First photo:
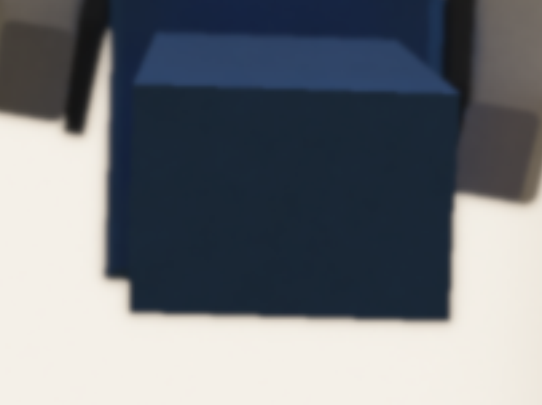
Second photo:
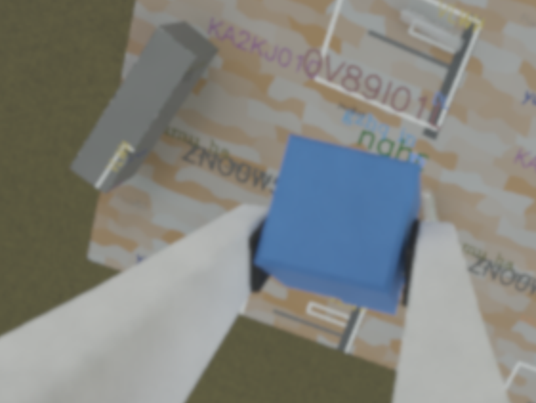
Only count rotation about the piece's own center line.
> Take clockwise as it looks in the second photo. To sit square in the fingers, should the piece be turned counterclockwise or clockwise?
Counterclockwise
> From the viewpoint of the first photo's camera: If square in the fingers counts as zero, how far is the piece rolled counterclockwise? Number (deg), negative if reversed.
+8
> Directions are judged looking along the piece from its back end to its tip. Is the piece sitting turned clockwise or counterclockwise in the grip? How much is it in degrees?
Clockwise, 8°
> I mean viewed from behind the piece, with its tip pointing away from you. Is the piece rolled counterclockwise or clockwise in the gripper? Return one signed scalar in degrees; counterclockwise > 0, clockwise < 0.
-8
